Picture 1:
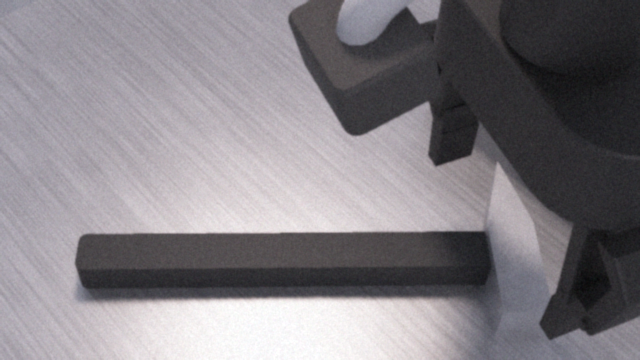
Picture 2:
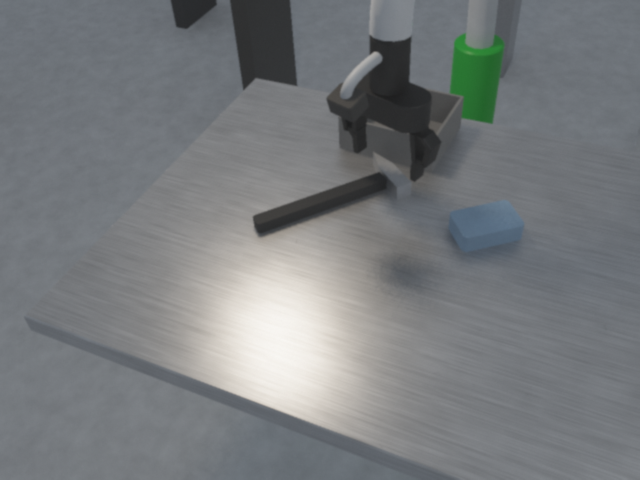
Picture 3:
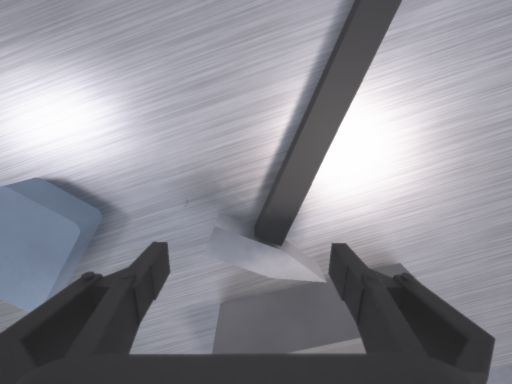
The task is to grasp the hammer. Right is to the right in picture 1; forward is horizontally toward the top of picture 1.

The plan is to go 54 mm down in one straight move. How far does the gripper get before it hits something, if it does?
About 50 mm
